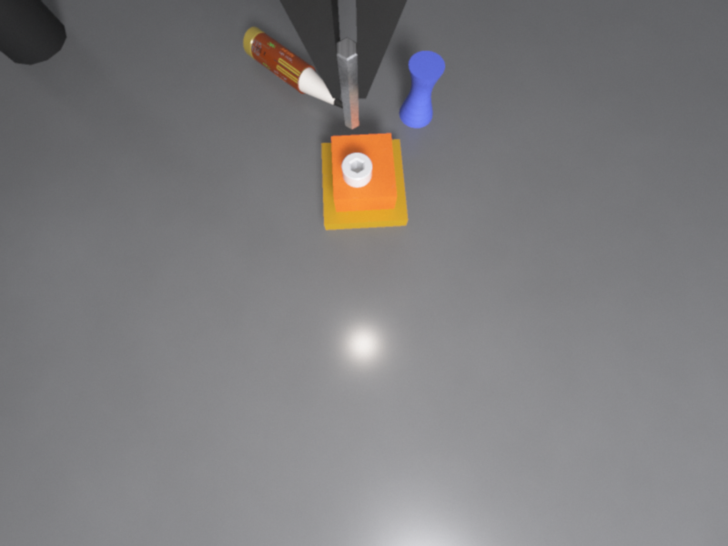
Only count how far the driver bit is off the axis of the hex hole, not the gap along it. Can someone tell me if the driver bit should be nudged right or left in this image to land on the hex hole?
It should be nudged right.
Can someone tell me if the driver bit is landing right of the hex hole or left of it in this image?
It's landing left of it.
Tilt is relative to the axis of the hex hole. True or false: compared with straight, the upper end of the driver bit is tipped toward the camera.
True
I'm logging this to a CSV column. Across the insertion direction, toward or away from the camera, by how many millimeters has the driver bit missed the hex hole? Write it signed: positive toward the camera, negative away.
-2.4
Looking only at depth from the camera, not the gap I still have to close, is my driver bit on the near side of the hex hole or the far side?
It's on the far side.
